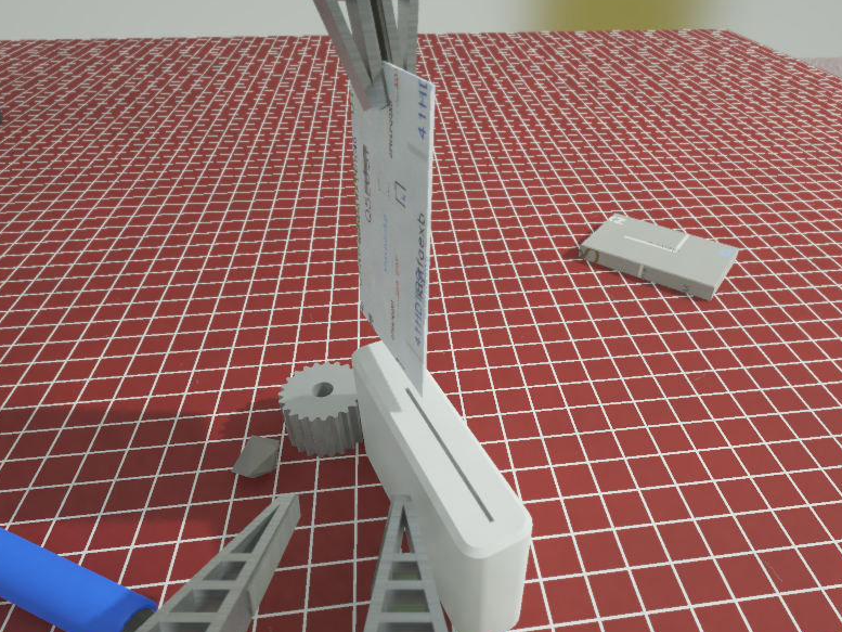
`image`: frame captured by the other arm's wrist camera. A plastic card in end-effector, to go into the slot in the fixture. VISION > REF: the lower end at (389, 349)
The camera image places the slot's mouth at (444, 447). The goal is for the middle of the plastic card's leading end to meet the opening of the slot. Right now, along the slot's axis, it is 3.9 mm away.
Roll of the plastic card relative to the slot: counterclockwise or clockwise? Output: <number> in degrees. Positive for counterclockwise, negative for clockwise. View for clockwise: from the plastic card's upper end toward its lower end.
0
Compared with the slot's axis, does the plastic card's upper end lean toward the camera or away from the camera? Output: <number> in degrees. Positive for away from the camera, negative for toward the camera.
4
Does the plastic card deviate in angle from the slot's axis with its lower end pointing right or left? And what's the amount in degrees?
Left, 4°
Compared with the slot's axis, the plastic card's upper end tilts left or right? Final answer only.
Right
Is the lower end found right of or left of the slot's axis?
Left
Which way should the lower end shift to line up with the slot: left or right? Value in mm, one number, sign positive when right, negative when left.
14
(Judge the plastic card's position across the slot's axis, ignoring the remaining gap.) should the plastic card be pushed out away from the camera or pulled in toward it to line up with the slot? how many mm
pulled in toward the camera, 40 mm
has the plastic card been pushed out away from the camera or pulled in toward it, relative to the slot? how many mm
pushed out away from the camera, 40 mm
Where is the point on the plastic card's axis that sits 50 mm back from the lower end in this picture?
(387, 203)
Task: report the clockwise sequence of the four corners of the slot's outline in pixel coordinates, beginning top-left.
(405, 390), (409, 389), (492, 517), (488, 519)
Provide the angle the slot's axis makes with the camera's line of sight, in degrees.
41°
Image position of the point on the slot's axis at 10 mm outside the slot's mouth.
(443, 422)
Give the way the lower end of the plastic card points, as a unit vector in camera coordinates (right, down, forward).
[-0.07, 0.82, 0.57]
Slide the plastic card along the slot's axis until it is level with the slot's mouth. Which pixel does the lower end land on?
(390, 358)
